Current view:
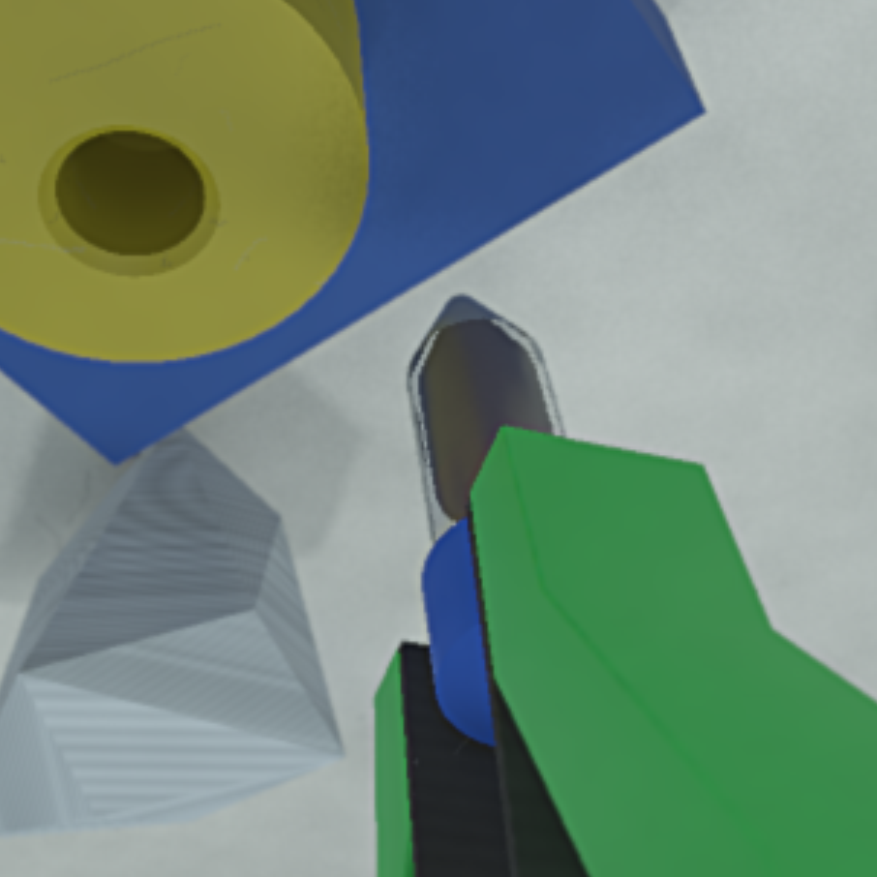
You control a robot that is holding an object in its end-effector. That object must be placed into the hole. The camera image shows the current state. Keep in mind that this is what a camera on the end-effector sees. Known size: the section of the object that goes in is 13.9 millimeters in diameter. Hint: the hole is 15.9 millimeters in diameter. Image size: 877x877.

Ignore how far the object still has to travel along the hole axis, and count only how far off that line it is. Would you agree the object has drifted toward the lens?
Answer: No
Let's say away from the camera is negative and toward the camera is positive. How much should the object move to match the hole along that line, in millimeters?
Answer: +10 mm
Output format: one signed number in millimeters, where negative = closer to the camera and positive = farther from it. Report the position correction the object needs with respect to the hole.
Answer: -10
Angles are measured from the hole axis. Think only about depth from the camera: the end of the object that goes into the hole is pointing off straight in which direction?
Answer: Away from the camera
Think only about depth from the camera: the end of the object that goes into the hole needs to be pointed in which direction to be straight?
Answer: Toward the camera
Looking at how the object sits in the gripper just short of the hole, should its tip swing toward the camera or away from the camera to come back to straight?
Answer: Its tip should swing 5° toward the camera.
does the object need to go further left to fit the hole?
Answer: yes
